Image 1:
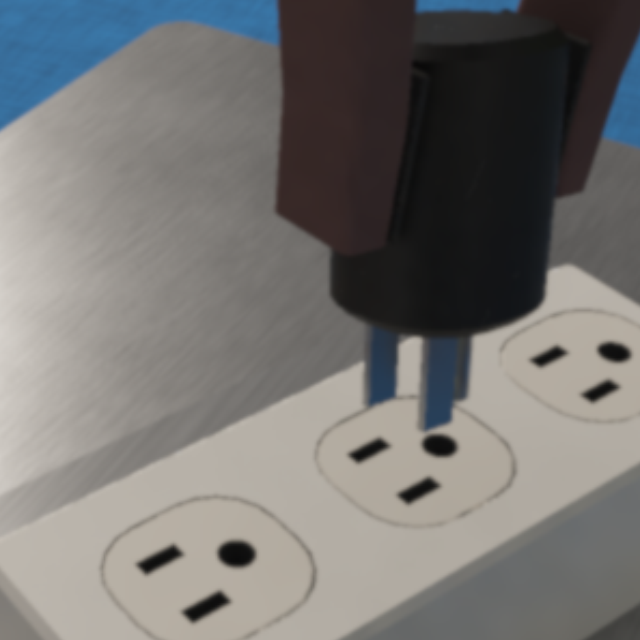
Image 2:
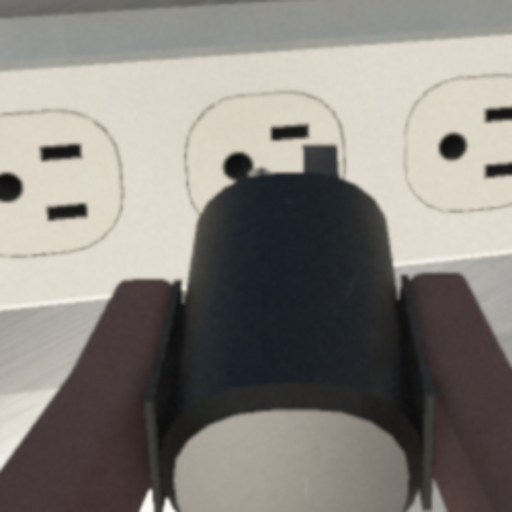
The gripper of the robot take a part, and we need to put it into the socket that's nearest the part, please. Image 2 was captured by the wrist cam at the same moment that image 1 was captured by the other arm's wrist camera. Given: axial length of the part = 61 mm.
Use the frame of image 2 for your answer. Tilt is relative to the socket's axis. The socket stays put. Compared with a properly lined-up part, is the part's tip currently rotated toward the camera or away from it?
The tip is rotated 12.2° toward the camera.
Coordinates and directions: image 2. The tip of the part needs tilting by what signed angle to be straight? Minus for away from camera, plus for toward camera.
-12.2°
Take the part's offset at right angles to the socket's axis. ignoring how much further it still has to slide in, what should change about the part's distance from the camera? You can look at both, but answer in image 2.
make it farther
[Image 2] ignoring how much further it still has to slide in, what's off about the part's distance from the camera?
it's too close
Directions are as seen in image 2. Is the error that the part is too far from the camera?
No
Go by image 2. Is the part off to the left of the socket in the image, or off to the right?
It's off to the right.
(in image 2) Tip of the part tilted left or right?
Right
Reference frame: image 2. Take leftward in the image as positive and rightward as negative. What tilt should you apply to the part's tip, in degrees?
11.2°
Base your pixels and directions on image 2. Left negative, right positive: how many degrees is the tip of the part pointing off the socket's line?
11.2°
